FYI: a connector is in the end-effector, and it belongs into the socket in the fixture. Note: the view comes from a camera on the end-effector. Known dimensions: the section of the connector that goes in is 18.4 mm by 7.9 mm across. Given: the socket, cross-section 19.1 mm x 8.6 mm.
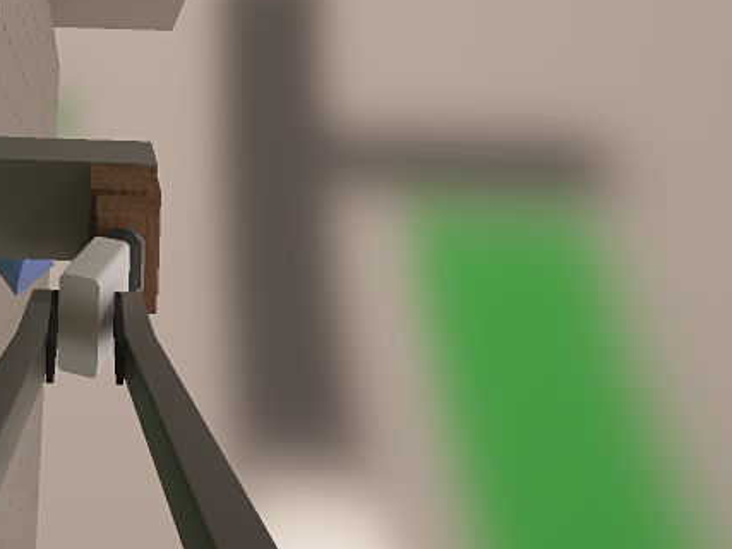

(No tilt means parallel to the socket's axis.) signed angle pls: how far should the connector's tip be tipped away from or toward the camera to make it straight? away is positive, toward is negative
-3°

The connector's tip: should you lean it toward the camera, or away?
toward

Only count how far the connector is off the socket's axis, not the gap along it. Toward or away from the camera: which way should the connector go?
Away from the camera

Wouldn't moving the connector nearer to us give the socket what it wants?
No

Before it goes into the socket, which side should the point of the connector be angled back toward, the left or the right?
It should be angled back toward the left.

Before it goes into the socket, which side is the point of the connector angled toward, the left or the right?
It's angled toward the right.

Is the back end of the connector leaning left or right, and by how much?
Left, 20°
